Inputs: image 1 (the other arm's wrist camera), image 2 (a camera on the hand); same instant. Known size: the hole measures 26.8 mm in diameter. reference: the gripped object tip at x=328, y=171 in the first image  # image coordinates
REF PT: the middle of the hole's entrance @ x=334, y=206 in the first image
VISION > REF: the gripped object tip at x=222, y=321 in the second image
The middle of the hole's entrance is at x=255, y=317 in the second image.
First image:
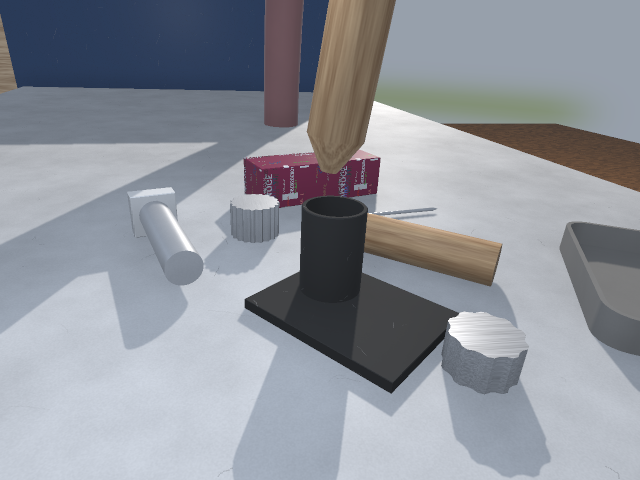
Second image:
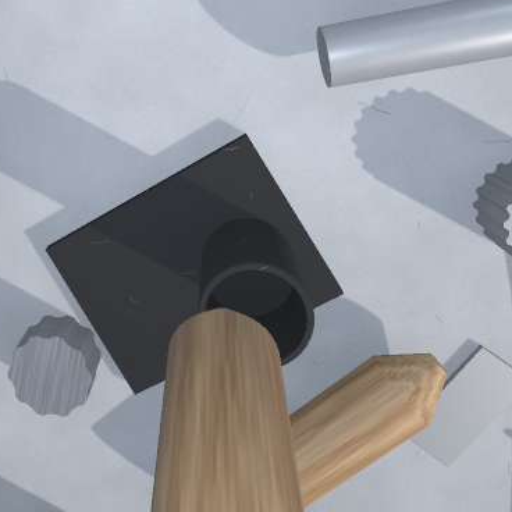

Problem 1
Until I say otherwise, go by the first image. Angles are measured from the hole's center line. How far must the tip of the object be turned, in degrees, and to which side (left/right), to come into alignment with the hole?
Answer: 8 degrees, right
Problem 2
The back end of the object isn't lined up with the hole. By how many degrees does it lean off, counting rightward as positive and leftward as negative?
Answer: +8°
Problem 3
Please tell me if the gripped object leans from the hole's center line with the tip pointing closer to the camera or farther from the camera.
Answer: closer
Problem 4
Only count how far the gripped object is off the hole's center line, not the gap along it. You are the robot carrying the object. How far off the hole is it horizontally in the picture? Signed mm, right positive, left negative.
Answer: -3.5 mm
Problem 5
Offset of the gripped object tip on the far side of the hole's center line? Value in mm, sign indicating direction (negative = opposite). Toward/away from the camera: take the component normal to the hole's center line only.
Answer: -10.9
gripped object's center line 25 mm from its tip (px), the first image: x=340, y=110
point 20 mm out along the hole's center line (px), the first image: x=337, y=163
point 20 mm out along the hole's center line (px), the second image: x=260, y=353
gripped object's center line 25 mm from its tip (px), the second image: x=223, y=391
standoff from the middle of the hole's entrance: 19.2 mm
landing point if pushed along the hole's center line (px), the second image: x=221, y=289
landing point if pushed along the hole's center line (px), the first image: x=326, y=214
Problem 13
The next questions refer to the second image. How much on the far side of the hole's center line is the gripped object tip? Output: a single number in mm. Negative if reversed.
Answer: -8.0
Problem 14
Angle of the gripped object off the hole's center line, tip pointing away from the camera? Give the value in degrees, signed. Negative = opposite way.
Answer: -8
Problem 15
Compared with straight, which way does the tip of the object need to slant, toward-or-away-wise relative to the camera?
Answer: Away from the camera
